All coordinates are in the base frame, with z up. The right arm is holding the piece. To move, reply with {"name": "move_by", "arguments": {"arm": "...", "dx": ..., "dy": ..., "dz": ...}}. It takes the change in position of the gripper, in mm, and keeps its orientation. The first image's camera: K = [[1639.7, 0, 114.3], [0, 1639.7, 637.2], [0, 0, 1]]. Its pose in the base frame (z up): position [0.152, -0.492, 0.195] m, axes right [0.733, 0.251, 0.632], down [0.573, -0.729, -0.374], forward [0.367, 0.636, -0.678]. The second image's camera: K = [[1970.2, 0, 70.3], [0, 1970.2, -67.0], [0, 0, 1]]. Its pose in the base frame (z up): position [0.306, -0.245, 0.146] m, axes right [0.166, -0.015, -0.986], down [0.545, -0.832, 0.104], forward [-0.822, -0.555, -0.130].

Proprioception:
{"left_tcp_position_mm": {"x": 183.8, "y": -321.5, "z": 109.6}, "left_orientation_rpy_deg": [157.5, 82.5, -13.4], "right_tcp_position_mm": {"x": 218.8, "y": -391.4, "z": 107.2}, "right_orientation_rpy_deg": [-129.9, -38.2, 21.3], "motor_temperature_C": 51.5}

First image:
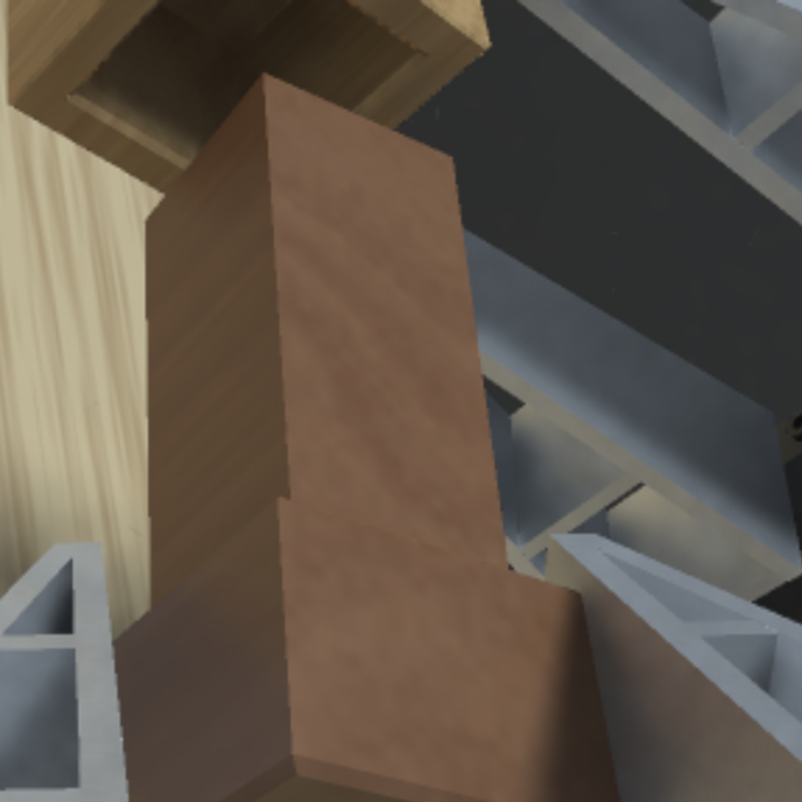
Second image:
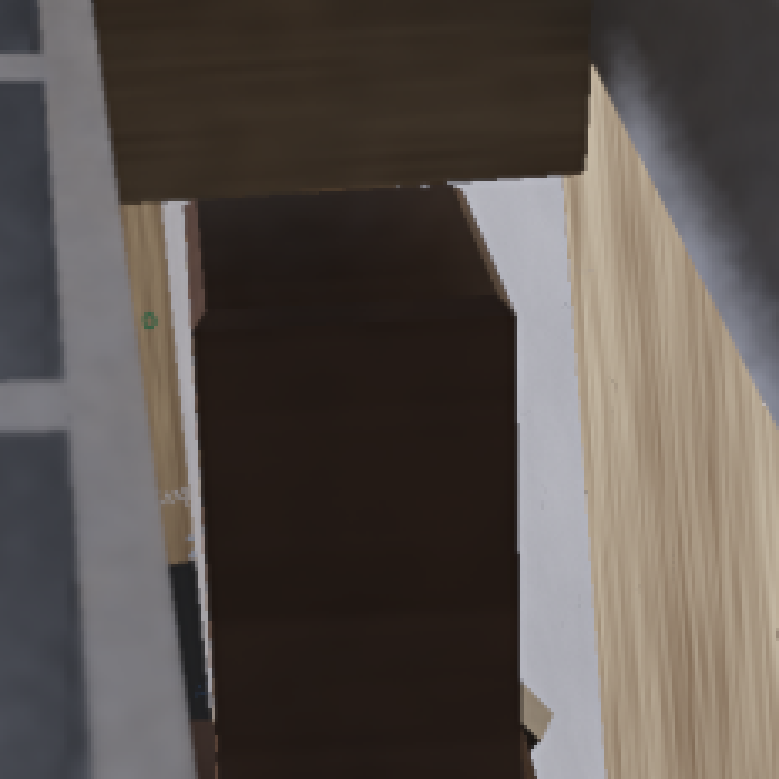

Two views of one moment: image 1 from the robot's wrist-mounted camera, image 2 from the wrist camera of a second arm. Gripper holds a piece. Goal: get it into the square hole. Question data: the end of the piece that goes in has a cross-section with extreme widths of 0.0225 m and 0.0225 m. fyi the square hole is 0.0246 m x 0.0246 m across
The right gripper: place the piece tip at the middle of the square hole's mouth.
{"name": "move_by", "arguments": {"arm": "right", "dx": -10.1, "dy": 5.1, "dz": 1.6}}
